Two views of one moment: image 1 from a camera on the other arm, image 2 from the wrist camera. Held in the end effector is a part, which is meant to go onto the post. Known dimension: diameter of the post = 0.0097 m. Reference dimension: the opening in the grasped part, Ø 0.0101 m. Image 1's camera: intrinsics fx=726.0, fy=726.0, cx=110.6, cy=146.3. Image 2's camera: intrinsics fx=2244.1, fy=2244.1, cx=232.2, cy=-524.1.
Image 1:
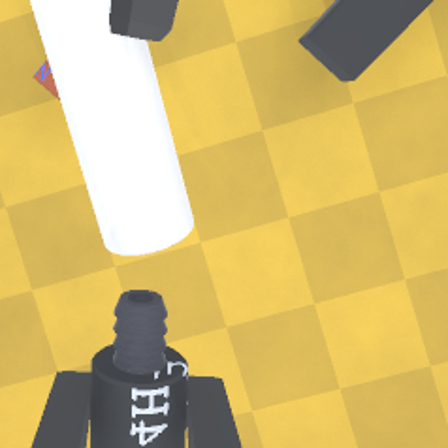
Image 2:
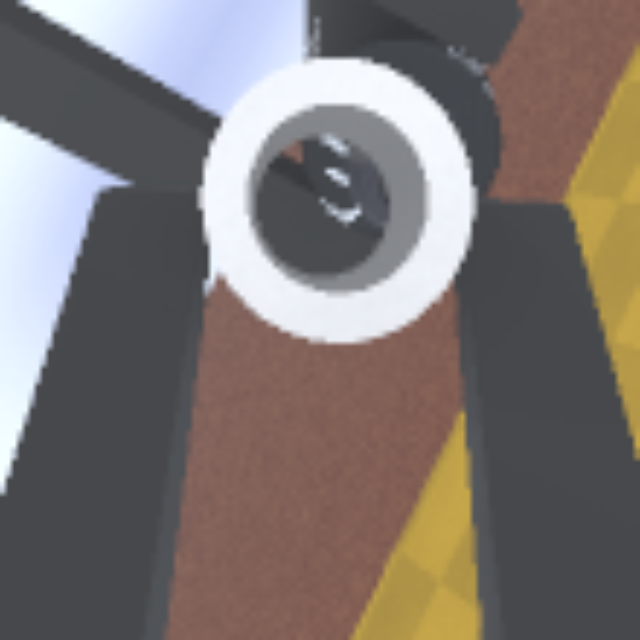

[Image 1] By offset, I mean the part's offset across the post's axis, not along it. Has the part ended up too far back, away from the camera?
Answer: No
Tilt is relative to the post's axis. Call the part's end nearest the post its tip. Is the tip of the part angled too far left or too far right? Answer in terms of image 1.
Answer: Too far right
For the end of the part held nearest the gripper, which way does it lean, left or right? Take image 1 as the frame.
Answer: left
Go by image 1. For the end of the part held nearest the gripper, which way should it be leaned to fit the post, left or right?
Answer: right
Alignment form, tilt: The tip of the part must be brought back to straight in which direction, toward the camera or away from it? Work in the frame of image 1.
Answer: The tip must be brought back 8° toward the camera.
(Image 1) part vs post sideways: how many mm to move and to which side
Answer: 1 mm, left
